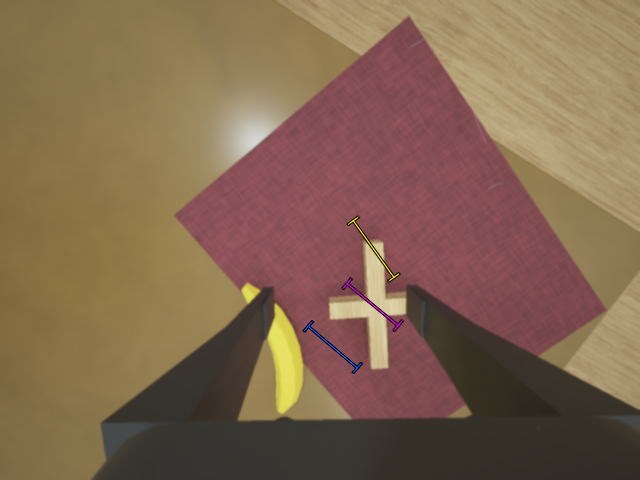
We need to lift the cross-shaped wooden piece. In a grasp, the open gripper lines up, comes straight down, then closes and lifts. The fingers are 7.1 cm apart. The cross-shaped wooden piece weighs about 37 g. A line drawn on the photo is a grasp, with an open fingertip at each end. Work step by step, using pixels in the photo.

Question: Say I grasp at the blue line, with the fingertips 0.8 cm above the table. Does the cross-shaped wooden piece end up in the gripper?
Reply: Open fingertips: (308, 326) and (357, 367)
Way in: clear.
Between the pads: nothing. They close 1.1 cm to the side of it.
Answer: No.
